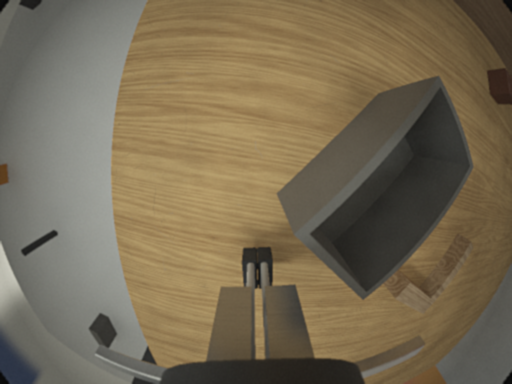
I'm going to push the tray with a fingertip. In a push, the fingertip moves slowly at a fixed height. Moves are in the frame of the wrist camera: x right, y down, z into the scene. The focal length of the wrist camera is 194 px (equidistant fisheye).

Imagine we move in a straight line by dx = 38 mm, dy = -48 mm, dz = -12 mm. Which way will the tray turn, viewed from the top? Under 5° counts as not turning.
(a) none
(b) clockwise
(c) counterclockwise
b
